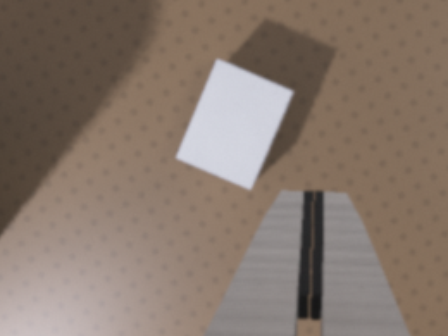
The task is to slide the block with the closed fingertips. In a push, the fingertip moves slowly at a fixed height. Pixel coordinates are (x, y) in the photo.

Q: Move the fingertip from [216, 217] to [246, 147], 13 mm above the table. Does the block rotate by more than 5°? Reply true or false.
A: true

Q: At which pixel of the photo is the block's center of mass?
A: [238, 123]

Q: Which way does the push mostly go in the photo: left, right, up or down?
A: up
